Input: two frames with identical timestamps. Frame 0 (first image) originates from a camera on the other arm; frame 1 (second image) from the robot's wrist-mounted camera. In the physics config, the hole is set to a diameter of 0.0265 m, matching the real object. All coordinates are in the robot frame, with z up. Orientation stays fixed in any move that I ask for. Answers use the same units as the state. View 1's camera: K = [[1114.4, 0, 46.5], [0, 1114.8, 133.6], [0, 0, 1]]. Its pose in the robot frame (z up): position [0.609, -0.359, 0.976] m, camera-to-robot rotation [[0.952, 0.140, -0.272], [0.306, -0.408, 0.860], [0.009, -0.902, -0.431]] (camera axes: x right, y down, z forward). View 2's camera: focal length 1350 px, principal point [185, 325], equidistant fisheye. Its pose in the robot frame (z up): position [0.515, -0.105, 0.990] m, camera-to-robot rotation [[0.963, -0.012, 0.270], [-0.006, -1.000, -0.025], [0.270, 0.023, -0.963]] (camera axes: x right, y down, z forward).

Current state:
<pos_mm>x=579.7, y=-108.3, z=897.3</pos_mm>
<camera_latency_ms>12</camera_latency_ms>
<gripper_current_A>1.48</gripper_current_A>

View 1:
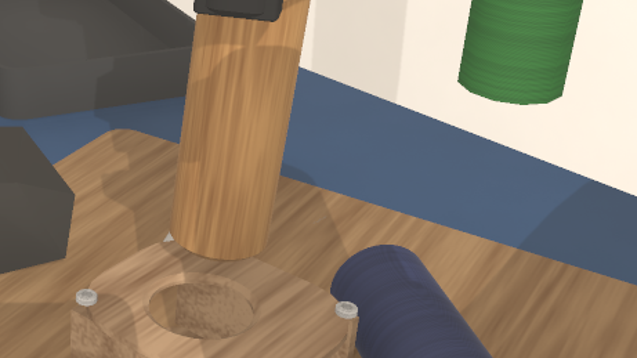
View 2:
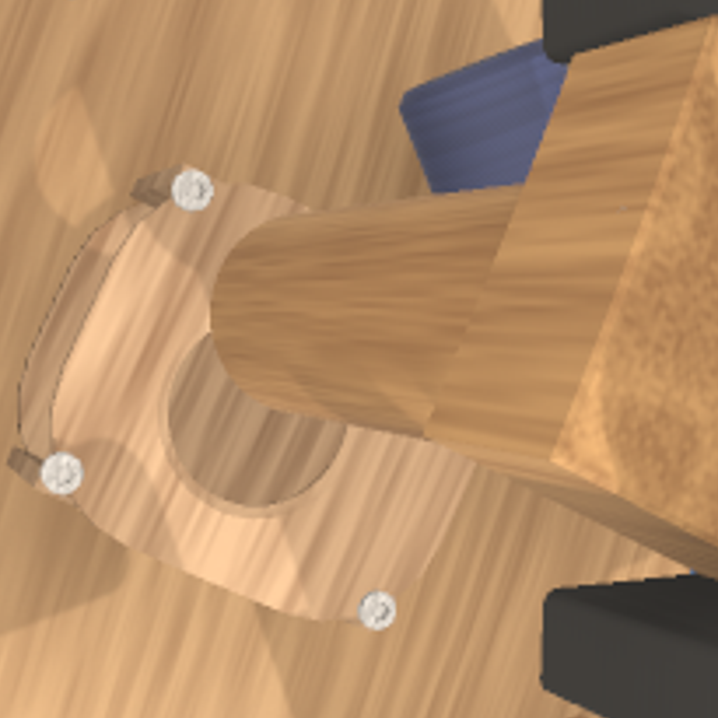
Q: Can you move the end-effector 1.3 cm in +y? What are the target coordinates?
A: x=579.7, y=-95.3, z=897.3

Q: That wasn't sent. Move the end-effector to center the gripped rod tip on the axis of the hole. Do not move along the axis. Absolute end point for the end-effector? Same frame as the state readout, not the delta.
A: x=578.9, y=-121.9, z=897.3
